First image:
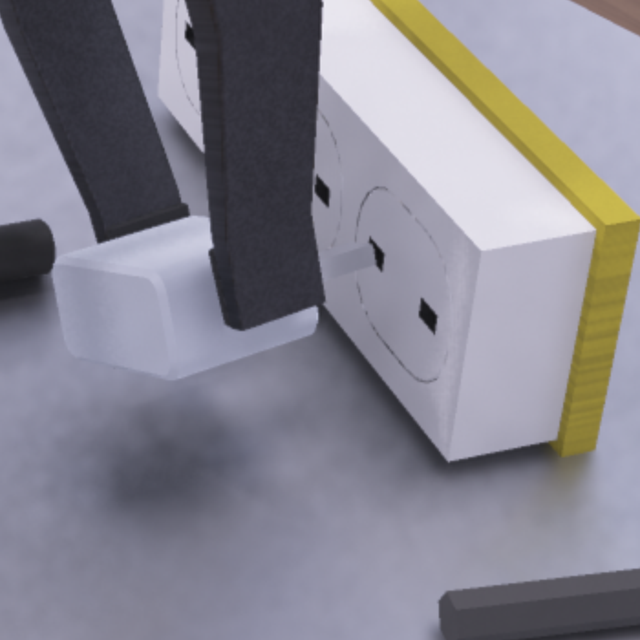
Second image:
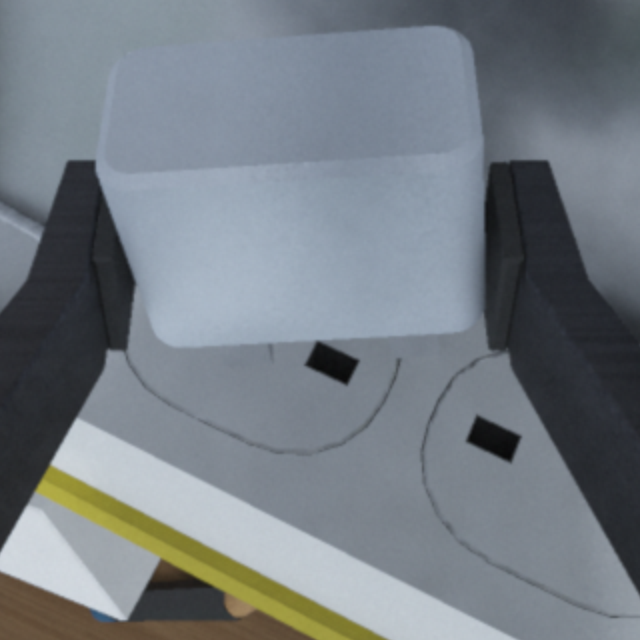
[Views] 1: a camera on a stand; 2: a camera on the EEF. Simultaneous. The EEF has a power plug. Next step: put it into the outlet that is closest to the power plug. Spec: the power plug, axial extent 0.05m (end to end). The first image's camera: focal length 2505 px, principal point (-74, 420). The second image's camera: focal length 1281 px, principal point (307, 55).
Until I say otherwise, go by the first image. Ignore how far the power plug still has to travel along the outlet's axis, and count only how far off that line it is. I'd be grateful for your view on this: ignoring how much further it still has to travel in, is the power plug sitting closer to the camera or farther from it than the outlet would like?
farther
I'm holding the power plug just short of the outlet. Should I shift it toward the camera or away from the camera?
I should shift it toward the camera.
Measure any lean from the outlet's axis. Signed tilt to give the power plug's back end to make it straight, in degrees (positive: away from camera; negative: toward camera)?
+9.7°
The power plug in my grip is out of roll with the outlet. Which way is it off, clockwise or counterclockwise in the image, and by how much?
Counterclockwise, by 25.1°.
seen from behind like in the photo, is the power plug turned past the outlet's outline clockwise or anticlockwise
anticlockwise
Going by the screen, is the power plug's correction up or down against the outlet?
The correction is down on the screen.
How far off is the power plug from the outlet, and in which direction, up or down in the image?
9.2 mm up
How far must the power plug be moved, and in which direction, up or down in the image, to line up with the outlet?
9.2 mm down
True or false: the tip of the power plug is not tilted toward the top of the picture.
False
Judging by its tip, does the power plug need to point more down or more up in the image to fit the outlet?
down
